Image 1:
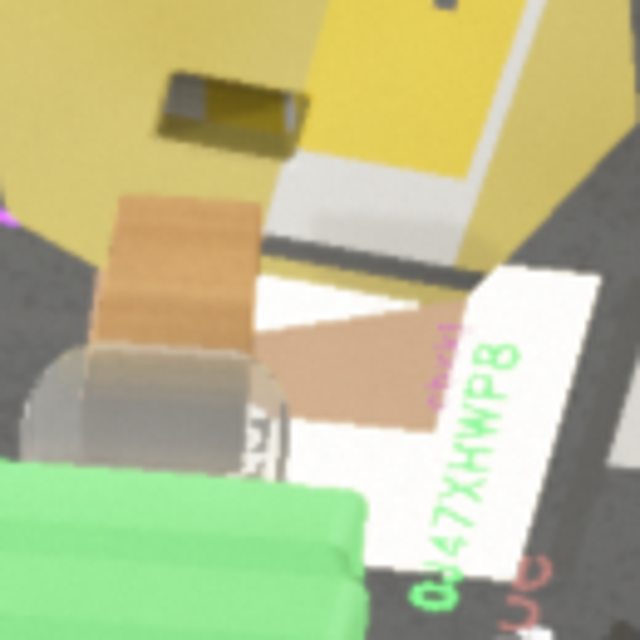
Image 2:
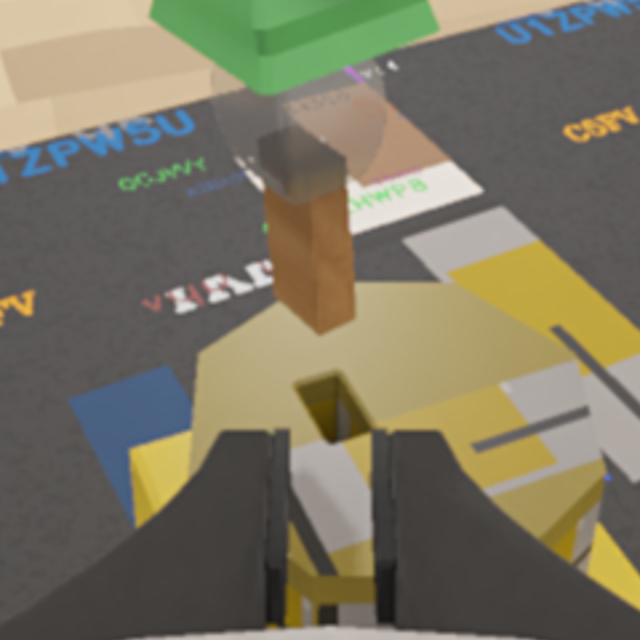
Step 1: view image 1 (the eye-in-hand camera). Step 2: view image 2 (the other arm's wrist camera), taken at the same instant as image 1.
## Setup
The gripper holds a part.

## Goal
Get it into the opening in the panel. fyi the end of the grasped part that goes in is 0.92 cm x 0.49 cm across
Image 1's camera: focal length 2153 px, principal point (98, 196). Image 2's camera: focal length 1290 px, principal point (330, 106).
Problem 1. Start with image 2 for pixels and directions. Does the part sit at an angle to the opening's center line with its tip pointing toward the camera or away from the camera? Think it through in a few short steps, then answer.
If it were straight, the part would be seen about 49° from end-on
It's seen about 52° from end-on
Its rear end leans 52 - 49 = 3° away from the camera, so its tip points toward the camera
Answer: toward
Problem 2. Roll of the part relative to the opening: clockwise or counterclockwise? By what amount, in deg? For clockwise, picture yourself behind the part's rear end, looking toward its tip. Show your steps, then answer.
Across its tip, its midline runs from (296, 316) to (332, 299)
Matched to the opening, that would run from (294, 314) to (334, 301)
So it's rolled about 11° counterclockwise
Answer: 11° counterclockwise
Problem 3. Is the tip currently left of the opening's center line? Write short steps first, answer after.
Tip at (314, 307), opening at (333, 406)
Gap along the axis ≈ 12.3 mm
Pushed straight in, it lands at (313, 391)
Its miss has a component of 20.8 px left
Scale that way ≈ 9.0 px/mm
Offset = 20.8 / 9.0 = 2.3 mm
Answer: yes
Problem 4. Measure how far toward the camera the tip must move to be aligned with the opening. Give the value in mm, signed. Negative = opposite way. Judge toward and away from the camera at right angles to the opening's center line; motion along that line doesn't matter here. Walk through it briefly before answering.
Image 2: tip at (314, 307), opening at (333, 406)
Image 1: tip at (190, 227), opening at (233, 120)
Let g be the gap along the axis, d the offset away from image 2's camera, and s the offset to the right in image 2
s ≈ -2.3 mm
In image 2 it looks 10.2 mm out along the axis: 0.71 g + 0.71 d + 0.01 s = 10.2
In image 1 it looks 6.6 mm out along the axis: 0.51 g - 0.55 d - 0.66 s = 6.6
Solving: g = 12.3 mm, d = 2.1 mm
Answer: +2.1
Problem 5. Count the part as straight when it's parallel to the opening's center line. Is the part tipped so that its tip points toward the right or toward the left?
Its tip points toward the right.
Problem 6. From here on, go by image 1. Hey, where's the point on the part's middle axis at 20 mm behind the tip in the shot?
(162, 436)
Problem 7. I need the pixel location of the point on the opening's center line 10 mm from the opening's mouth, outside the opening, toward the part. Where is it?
(237, 200)
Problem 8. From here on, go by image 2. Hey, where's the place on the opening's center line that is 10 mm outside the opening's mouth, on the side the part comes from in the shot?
(335, 337)
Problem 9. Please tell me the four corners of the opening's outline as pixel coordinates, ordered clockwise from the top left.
(294, 383), (338, 370), (375, 428), (328, 443)
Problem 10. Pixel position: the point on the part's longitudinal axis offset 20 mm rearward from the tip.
(301, 147)
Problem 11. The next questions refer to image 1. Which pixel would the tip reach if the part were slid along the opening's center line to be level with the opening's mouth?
(188, 128)
